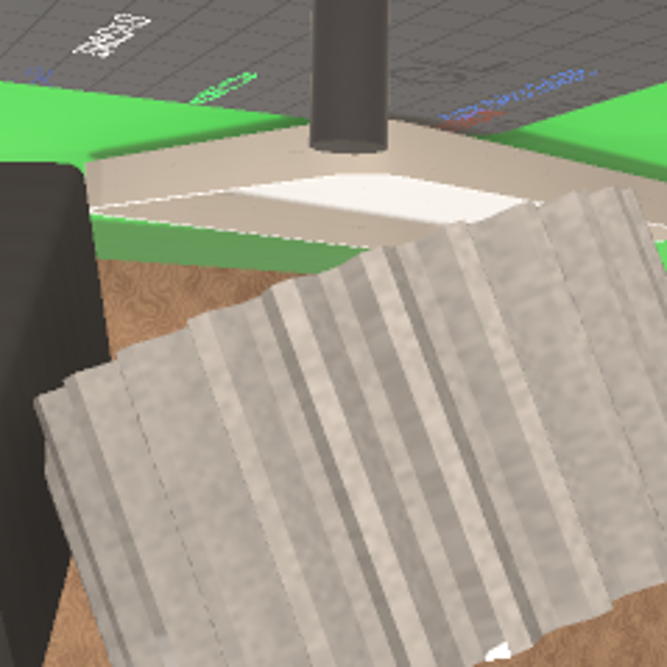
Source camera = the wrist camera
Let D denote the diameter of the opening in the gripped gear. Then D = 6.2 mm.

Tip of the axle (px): [348, 147]
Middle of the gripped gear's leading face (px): [341, 306]
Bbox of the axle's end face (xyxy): [308, 140, 387, 154]
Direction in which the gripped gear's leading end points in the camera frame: [-0.36, -0.93, 0.08]
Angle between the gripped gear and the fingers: 49.7°
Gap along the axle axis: 13 mm
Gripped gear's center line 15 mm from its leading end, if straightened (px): [337, 531]
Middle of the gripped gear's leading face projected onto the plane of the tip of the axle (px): [345, 119]

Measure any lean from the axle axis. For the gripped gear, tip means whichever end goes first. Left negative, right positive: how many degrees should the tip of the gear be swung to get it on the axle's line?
21.3°

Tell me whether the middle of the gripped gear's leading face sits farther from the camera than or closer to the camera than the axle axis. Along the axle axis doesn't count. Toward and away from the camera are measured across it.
Closer

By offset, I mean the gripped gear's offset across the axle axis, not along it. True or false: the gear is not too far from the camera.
True
